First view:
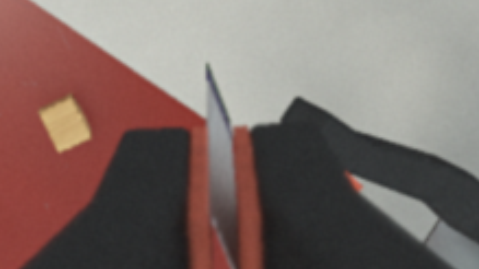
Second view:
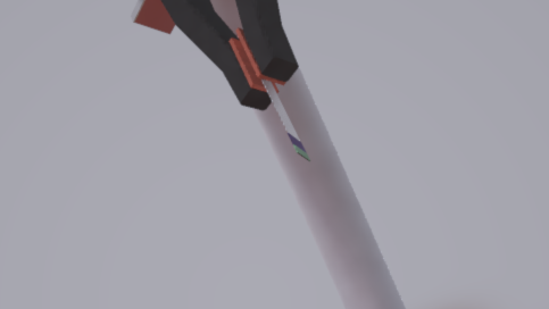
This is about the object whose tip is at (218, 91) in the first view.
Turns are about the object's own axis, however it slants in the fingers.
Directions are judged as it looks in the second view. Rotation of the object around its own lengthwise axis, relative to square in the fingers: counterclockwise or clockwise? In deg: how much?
Clockwise, 18°
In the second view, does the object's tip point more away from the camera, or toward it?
Toward
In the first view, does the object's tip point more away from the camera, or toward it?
Away
